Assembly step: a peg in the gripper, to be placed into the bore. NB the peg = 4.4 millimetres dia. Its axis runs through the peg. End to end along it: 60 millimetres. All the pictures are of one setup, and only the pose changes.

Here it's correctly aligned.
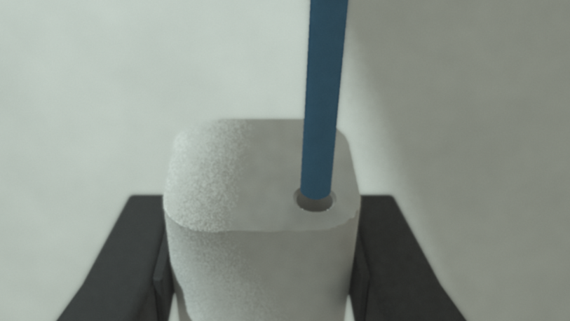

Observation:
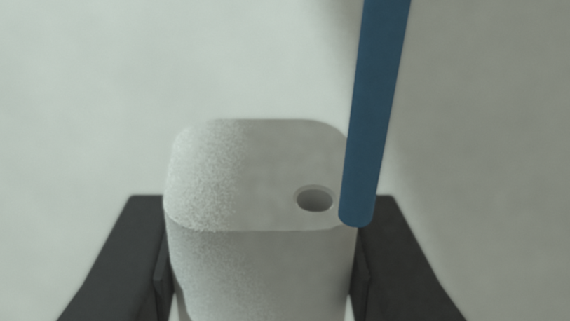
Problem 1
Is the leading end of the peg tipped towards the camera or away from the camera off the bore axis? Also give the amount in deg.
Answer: 6.0° away
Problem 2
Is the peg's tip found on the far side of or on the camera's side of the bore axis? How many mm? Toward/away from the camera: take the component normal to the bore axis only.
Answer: 8 mm to the camera's side
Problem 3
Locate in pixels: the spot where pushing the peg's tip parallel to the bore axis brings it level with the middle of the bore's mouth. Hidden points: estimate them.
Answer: [351, 240]

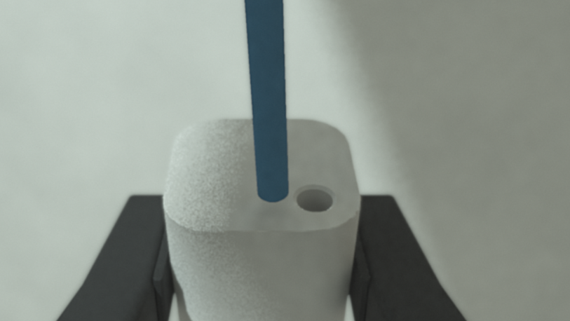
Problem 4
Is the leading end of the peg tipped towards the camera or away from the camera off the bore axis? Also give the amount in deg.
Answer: 0.5° towards
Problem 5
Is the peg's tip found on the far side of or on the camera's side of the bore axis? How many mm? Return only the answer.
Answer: 2 mm to the camera's side
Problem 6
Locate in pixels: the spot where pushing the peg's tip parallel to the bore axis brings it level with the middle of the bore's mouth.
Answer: [273, 207]

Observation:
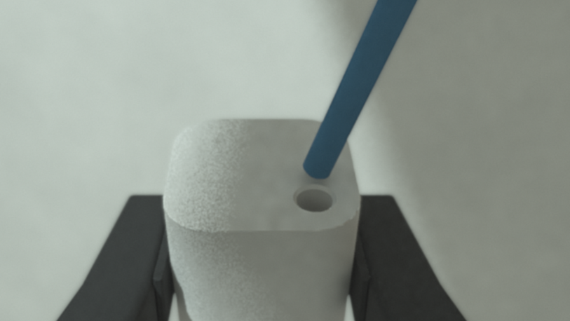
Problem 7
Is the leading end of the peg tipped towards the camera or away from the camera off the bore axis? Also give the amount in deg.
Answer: 2.9° away
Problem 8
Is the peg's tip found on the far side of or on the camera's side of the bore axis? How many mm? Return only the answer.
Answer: 5 mm to the far side
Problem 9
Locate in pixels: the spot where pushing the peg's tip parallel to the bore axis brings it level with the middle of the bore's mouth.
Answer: [314, 174]

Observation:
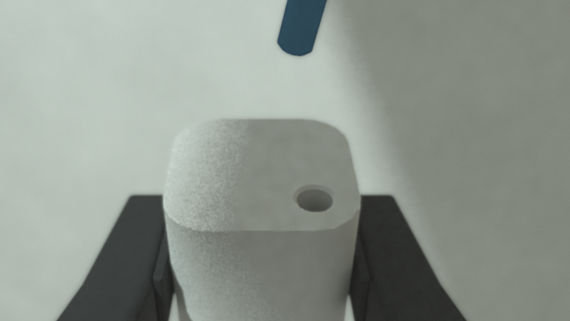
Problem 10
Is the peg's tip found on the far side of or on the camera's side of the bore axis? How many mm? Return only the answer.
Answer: 2 mm to the camera's side
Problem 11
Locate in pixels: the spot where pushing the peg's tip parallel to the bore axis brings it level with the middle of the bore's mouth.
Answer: [287, 203]

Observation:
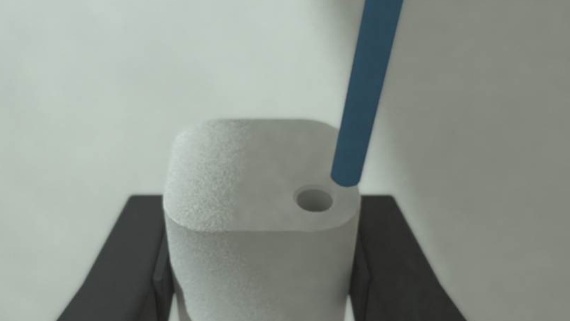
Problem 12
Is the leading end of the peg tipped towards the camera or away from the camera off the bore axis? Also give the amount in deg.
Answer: 1.5° towards
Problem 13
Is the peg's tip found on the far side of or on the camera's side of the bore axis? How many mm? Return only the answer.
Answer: 2 mm to the far side
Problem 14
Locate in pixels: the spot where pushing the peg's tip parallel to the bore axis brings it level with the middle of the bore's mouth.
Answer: [343, 193]

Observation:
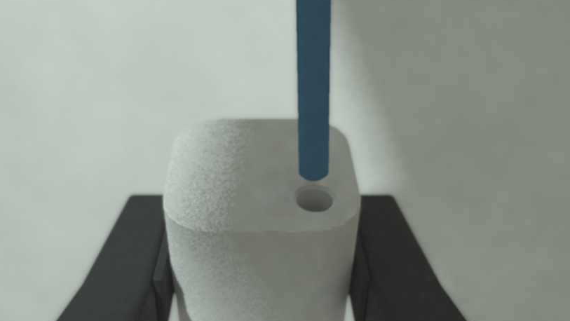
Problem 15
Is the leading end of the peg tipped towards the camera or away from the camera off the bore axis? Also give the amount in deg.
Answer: 4.8° towards
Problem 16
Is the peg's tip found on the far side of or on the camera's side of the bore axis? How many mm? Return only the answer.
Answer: 3 mm to the far side
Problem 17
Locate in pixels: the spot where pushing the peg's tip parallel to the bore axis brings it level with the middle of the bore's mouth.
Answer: [312, 185]

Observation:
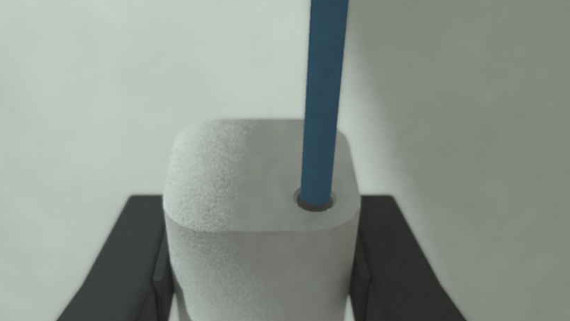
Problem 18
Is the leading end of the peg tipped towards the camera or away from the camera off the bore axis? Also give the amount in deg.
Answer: 0.6° towards
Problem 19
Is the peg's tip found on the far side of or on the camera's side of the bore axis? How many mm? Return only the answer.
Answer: 0 mm
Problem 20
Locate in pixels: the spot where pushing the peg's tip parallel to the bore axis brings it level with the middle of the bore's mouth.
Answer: [315, 198]
